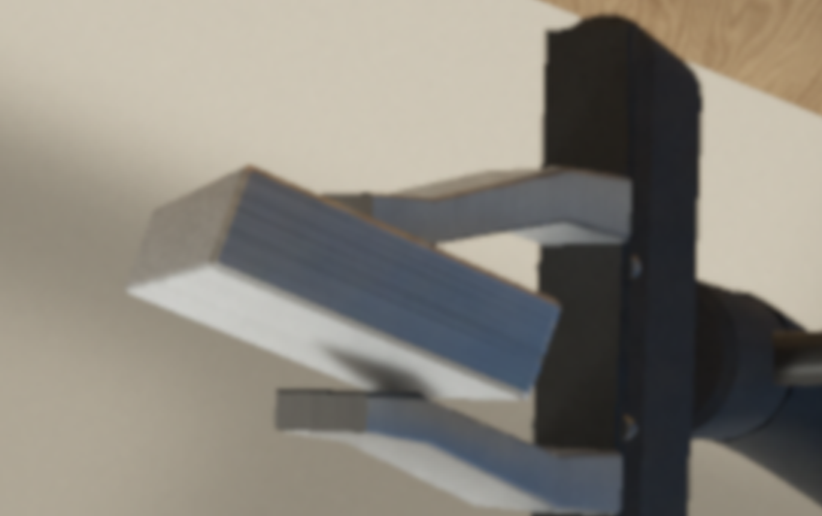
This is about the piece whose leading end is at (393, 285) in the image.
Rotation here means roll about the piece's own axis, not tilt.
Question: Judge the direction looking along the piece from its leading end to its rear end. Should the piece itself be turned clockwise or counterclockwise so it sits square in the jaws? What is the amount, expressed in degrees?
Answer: 19 deg counterclockwise
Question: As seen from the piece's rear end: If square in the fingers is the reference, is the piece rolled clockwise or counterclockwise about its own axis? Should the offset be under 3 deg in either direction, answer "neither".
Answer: counterclockwise
